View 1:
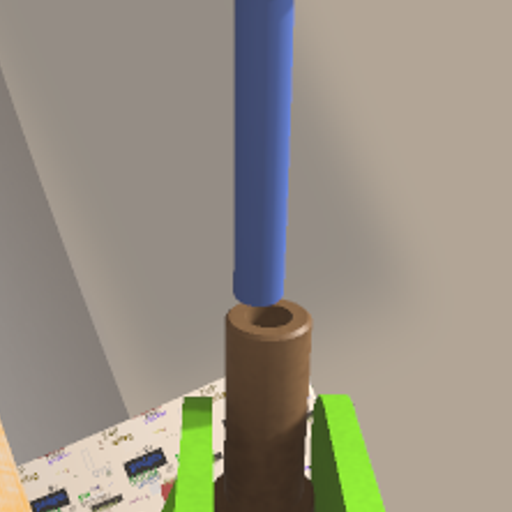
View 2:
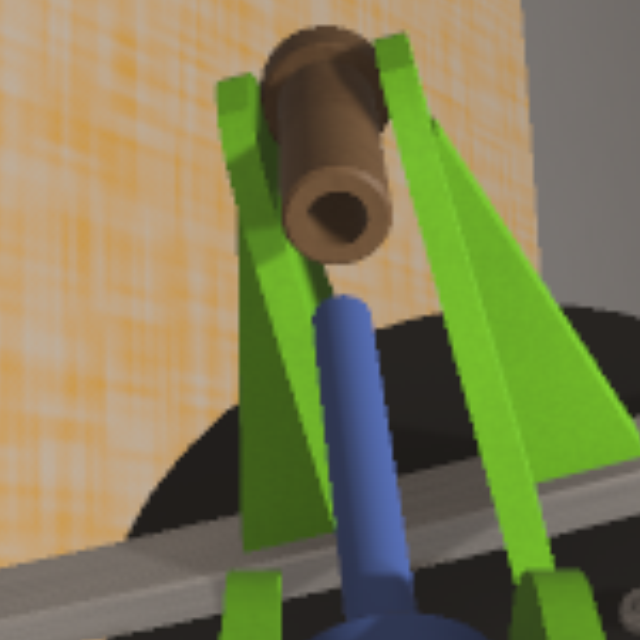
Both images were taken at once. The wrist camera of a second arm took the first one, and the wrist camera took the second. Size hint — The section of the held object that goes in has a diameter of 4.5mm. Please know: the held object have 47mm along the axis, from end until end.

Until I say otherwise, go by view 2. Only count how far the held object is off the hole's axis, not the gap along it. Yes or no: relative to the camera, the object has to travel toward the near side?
Yes

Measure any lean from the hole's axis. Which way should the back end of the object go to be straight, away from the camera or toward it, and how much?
Toward the camera, 9 degrees.

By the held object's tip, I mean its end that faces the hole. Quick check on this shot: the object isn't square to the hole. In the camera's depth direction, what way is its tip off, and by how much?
Toward the camera, 9°

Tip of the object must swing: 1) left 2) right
2

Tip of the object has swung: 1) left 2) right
1
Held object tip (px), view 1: (258, 291)
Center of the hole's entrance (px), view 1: (268, 315)
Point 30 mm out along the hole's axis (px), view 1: (273, 4)
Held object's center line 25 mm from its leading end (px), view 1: (264, 22)
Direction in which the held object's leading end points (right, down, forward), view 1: [0.01, 0.87, 0.49]
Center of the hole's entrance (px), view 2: (337, 218)
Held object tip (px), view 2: (341, 318)
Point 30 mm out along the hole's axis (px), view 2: (358, 445)
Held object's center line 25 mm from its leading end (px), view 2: (374, 567)
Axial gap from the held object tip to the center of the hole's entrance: 0.54 cm
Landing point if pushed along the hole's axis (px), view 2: (338, 283)
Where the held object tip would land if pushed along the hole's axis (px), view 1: (257, 344)

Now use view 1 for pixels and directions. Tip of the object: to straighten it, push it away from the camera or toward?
Toward
